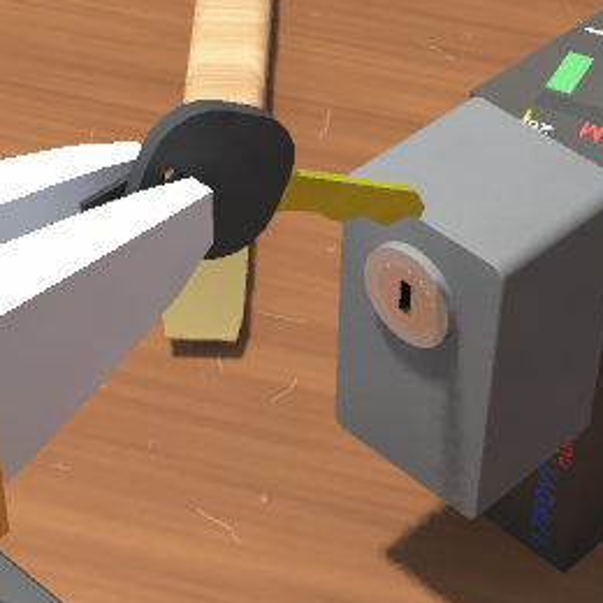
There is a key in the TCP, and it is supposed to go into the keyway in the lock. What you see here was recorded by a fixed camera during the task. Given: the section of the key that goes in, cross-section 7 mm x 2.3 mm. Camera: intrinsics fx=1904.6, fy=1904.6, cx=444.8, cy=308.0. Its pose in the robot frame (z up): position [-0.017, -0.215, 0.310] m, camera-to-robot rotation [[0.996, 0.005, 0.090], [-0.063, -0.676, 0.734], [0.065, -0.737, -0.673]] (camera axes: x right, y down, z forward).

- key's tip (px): [418, 209]
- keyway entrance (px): [405, 297]
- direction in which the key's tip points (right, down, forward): [0.75, 0.07, 0.66]
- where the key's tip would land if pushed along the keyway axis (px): [435, 198]
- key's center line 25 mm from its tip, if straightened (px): [309, 280]

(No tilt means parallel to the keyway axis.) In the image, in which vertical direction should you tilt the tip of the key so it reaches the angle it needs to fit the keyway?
Up

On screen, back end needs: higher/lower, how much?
Lower, 29°

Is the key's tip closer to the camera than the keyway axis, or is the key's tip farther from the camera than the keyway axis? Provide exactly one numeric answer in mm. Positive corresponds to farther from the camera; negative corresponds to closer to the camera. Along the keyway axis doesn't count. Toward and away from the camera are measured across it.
-23.1

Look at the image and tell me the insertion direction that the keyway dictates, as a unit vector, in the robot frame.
[0.71, 0.70, 0.00]

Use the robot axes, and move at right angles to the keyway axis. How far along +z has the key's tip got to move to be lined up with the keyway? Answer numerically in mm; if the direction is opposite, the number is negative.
-25.2

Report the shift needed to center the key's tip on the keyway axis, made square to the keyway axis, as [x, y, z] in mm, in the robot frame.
[-3.5, 3.5, -25.2]

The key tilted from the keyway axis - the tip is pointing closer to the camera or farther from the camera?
farther
